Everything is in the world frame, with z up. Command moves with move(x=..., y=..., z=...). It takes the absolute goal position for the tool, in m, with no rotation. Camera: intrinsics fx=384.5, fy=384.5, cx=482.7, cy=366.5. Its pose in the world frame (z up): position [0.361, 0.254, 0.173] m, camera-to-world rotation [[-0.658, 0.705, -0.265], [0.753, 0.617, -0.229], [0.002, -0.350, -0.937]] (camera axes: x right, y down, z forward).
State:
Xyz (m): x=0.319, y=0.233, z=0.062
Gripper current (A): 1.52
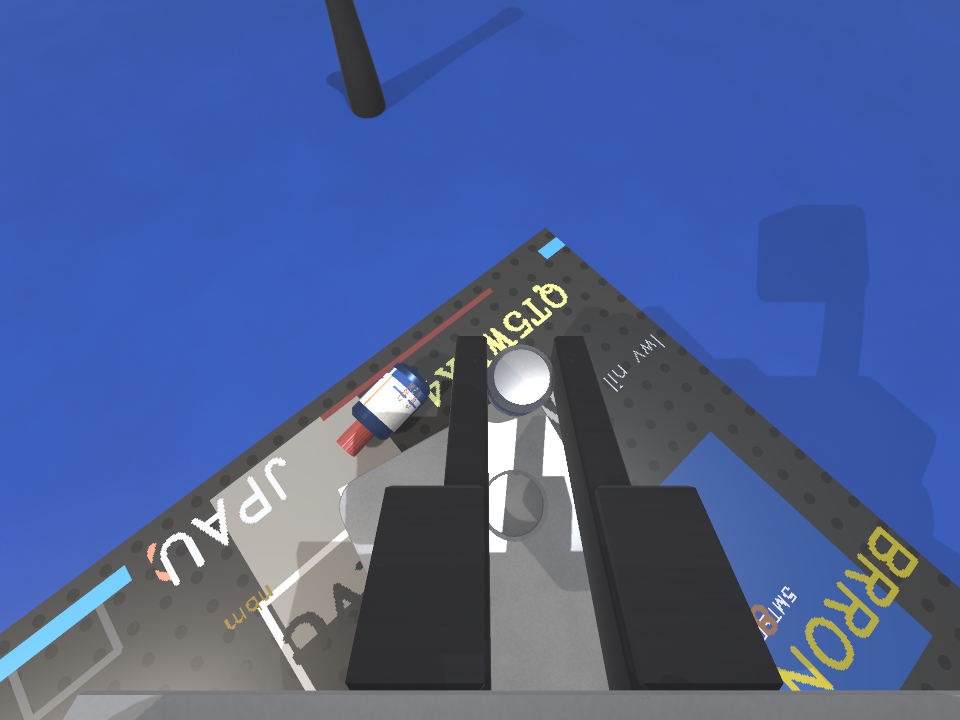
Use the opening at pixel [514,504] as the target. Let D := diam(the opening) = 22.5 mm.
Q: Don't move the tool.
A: move(x=0.319, y=0.233, z=0.062)
